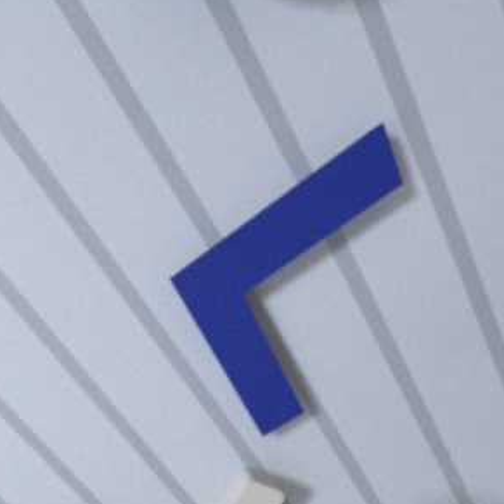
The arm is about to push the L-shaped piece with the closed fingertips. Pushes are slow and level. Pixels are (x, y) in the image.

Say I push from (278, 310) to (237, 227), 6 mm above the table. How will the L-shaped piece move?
It slides along with almost no turn.
